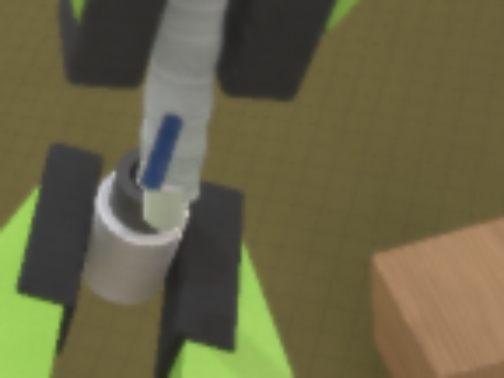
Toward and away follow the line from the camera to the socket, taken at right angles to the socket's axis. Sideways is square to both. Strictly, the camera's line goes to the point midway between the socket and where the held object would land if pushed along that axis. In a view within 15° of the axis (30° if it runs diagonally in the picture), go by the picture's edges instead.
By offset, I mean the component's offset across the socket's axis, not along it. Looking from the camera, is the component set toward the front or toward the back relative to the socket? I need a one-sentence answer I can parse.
It is set toward the front.
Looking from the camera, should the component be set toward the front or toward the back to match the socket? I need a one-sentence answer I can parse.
It should be set toward the back.
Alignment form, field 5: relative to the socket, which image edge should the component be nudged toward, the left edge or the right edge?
Left edge
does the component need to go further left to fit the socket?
yes
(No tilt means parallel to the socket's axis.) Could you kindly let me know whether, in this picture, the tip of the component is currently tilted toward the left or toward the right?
The tip is tilted toward the right.
